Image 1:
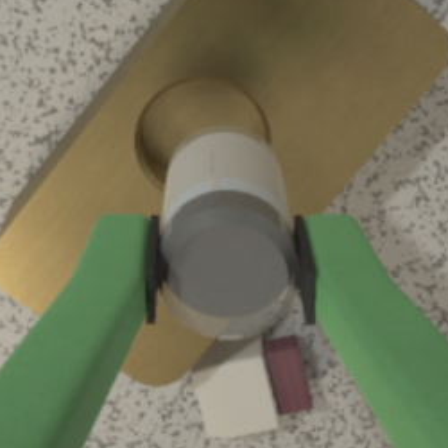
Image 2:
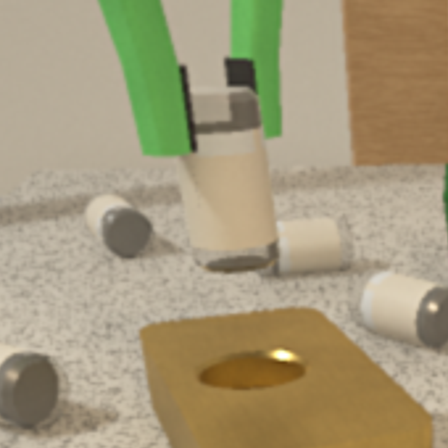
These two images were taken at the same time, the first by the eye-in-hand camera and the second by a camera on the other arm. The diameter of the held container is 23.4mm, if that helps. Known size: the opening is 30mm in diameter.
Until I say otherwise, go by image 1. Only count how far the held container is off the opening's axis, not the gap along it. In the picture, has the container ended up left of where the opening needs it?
No
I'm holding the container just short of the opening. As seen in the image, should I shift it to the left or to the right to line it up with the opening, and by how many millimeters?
To the left, 4.4 mm
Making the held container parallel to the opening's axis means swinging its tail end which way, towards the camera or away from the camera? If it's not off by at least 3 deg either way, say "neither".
neither
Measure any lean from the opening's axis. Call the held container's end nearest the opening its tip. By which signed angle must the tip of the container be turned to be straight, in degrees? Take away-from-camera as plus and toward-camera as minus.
-1.9°
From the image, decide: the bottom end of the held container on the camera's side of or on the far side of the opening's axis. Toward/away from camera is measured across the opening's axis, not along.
Camera's side
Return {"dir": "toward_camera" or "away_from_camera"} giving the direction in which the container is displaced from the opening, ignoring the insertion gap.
{"dir": "toward_camera"}
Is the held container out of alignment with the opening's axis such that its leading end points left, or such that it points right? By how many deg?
Right, 0.9 deg
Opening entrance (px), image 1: x=202, y=141
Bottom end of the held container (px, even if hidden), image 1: x=224, y=175
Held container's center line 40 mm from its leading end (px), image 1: x=227, y=267
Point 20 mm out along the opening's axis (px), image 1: x=203, y=176
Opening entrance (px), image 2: x=252, y=369
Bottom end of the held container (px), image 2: x=238, y=264
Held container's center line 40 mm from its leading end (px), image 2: x=213, y=108
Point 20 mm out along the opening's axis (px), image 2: x=243, y=300
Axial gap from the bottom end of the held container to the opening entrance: 2.85 cm
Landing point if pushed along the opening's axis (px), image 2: x=251, y=362
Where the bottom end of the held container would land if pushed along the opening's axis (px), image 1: x=220, y=126
